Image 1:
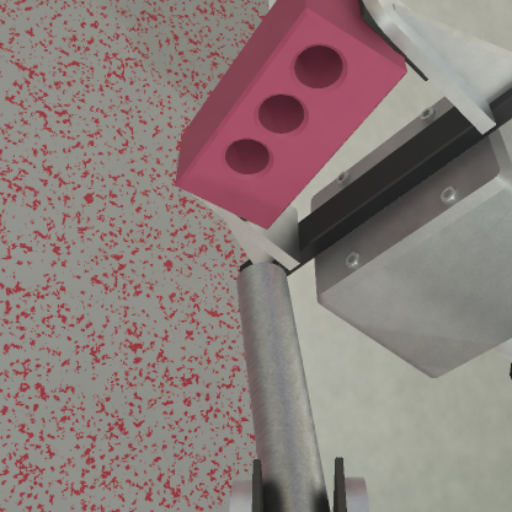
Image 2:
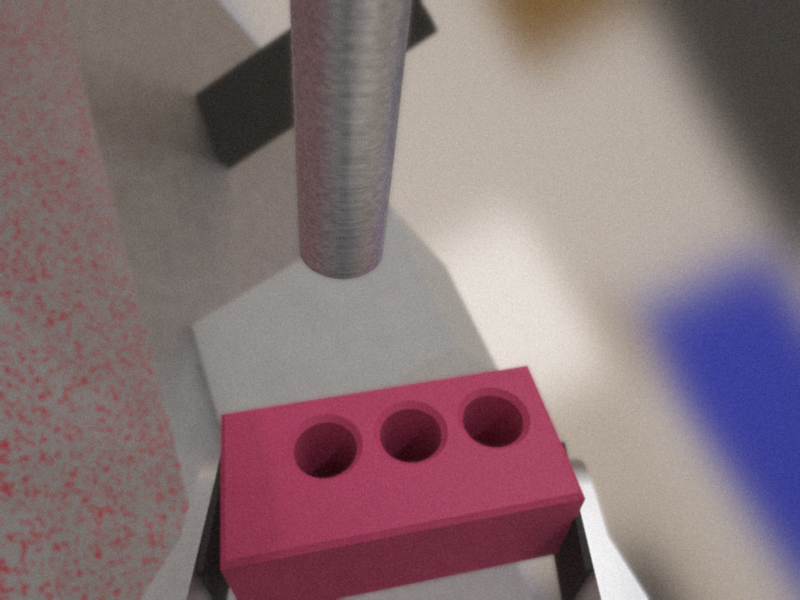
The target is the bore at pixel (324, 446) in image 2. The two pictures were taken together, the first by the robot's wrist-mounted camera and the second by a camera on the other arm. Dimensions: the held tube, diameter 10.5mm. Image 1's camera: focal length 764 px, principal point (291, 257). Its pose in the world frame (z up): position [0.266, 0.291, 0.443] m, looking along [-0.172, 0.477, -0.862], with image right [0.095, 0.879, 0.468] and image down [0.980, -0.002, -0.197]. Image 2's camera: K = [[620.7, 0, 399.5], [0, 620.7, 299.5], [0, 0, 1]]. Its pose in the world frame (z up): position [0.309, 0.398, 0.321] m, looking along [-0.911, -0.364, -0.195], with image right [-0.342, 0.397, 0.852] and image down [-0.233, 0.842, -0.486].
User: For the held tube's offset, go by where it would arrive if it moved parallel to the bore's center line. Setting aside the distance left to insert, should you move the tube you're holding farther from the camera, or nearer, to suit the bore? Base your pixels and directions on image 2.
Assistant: Farther
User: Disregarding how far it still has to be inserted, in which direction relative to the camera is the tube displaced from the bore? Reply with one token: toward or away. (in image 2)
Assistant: toward
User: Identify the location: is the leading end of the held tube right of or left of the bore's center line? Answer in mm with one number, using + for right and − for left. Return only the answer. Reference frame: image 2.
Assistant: 5.8
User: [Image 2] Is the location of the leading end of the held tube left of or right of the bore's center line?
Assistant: Right
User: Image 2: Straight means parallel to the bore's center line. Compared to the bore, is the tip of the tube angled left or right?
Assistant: Left.
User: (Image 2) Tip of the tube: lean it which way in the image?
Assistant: Right
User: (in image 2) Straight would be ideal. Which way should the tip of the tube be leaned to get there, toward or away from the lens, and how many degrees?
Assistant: Toward the lens, 5°
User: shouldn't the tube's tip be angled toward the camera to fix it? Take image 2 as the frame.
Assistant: yes
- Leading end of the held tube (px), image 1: (261, 280)
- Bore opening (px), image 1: (247, 159)
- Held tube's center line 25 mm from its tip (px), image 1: (276, 376)
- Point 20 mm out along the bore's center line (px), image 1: (245, 211)
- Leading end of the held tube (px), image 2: (341, 247)
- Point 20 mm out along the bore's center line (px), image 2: (314, 377)
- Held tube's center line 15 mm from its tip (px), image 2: (345, 146)
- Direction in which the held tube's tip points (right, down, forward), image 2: [-0.10, 0.64, 0.76]
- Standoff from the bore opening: 46.4 mm
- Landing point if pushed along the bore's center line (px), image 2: (358, 446)
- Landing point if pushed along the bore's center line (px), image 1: (263, 146)
